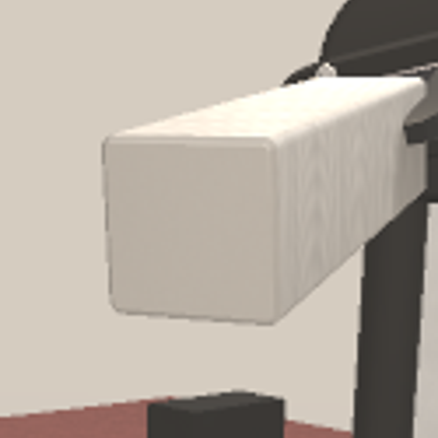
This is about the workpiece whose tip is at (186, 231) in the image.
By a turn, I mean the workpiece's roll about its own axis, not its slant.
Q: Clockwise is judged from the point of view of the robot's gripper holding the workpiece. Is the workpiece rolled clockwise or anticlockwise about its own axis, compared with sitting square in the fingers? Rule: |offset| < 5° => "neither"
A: anticlockwise
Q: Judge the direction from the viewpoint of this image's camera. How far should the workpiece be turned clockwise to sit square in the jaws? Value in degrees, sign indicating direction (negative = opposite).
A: -14
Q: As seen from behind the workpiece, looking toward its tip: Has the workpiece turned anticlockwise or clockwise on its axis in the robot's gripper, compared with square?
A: anticlockwise
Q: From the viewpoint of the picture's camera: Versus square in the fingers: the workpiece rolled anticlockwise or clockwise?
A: clockwise
